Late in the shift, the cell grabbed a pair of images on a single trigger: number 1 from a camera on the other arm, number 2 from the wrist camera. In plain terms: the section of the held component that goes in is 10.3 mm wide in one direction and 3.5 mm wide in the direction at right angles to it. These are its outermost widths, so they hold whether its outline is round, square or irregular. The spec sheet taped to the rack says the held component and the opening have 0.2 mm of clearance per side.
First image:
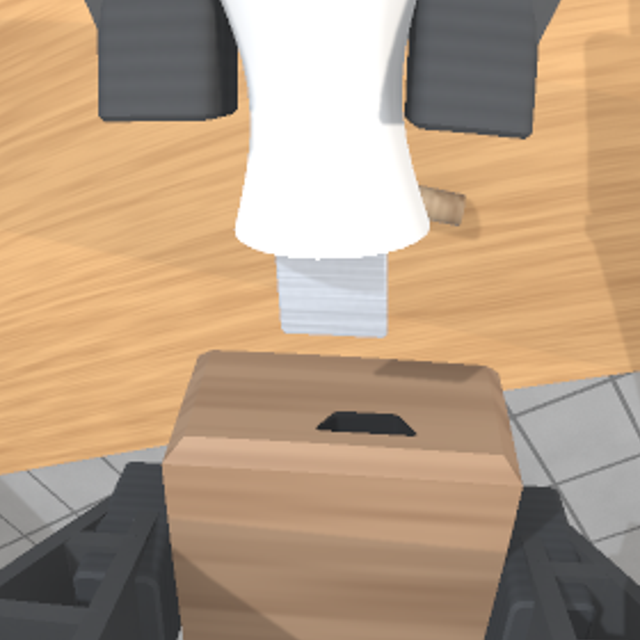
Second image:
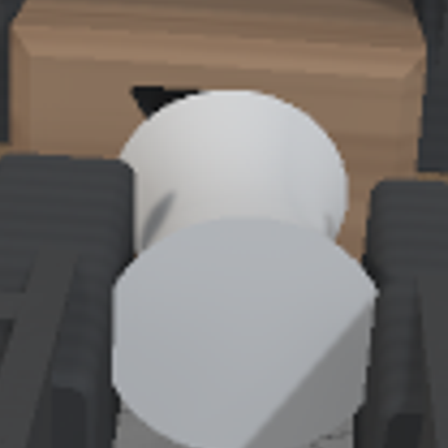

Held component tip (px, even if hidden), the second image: (225,144)
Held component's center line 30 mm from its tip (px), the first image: (320,14)
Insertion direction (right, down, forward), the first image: [0.01, 0.76, 0.65]
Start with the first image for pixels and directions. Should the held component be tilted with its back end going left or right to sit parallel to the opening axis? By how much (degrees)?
Right, 4°
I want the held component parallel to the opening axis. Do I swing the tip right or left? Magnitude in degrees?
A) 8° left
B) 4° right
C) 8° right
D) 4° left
D
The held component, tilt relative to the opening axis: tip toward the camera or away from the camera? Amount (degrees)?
Toward, 1°
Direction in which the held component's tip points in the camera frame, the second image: [0.04, -0.40, 0.91]
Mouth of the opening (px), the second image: (188,109)
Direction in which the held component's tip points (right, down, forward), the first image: [0.07, 0.77, 0.63]
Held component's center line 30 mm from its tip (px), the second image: (242,309)
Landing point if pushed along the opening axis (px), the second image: (230,100)
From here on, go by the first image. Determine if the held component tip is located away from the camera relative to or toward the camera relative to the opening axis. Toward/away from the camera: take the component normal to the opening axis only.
Toward
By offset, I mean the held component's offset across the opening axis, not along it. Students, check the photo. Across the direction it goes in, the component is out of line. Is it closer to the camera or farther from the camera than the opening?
Closer
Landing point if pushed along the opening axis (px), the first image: (332,426)
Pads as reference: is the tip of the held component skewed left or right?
Right
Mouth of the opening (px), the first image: (366,422)
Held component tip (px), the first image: (336,327)
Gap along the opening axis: 12 mm
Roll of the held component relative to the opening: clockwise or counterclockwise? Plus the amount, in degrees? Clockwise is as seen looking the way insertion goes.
Clockwise, 7°
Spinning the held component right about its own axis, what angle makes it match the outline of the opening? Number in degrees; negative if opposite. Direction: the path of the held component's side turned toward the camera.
7
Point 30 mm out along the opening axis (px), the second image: (165,240)
